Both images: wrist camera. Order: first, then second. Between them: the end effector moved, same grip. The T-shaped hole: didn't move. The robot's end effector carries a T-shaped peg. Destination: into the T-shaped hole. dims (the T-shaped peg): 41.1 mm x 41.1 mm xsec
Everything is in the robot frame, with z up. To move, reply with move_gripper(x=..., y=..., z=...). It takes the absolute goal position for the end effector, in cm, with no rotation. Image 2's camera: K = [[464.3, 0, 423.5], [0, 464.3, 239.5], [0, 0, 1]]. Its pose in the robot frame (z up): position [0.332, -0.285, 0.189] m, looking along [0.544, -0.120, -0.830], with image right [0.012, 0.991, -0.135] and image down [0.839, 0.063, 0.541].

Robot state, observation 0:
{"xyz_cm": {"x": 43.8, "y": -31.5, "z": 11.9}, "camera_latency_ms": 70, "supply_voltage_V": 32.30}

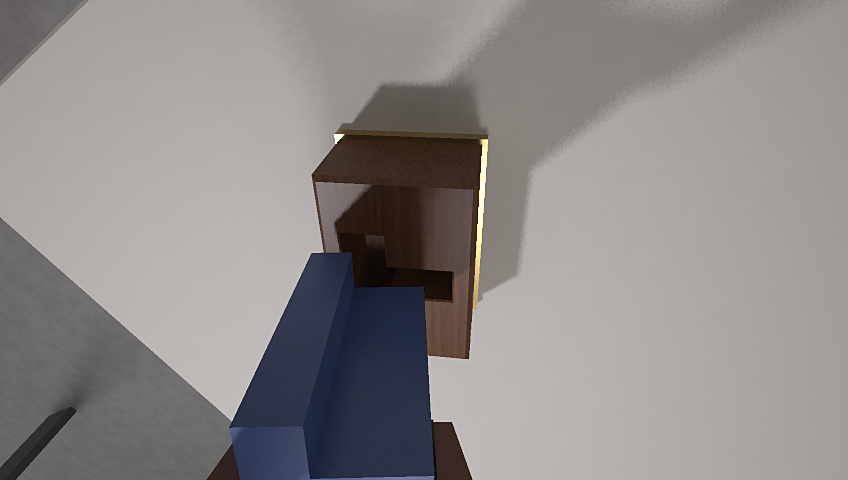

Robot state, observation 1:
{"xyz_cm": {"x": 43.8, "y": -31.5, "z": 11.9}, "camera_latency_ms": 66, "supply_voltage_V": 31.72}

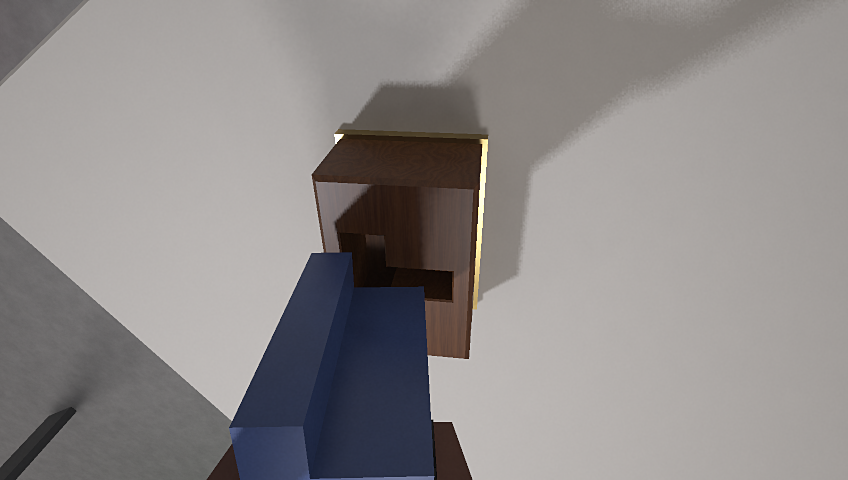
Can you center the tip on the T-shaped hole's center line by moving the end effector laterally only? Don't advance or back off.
move_gripper(x=43.8, y=-30.7, z=11.9)

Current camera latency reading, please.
66 ms
